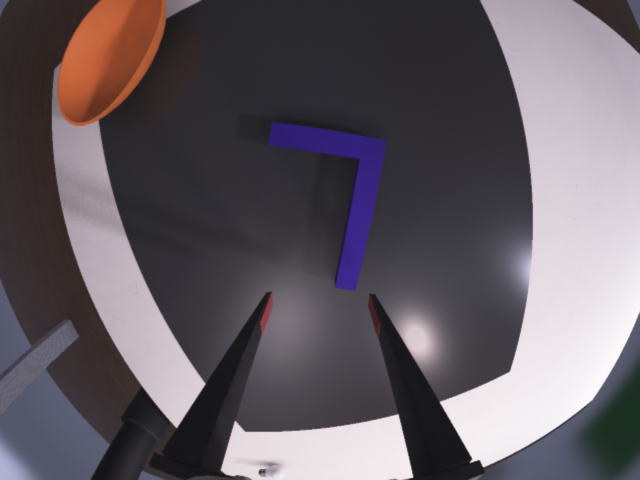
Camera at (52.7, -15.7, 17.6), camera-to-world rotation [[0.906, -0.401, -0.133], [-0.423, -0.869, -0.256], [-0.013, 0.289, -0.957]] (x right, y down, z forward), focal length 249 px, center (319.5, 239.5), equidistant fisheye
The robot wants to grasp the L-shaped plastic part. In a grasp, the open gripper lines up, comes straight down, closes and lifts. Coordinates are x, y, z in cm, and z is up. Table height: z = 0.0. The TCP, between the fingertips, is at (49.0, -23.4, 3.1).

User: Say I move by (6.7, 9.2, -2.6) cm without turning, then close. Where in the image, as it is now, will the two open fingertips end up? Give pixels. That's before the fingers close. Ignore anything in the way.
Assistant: (305, 127) and (399, 132)

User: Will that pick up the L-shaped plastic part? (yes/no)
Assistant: no

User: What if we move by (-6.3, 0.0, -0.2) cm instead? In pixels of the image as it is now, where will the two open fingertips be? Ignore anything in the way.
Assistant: (206, 321) and (287, 328)

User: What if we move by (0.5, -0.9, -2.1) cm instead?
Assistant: (289, 290) and (374, 292)

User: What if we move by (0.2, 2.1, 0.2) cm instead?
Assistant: (259, 271) and (360, 274)

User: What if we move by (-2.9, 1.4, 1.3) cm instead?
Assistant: (221, 304) and (320, 310)

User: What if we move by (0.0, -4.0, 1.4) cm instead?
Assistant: (297, 351) and (389, 351)

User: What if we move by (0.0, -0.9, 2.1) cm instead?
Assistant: (273, 325) and (378, 327)

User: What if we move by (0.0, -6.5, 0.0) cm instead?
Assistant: (314, 361) and (394, 359)
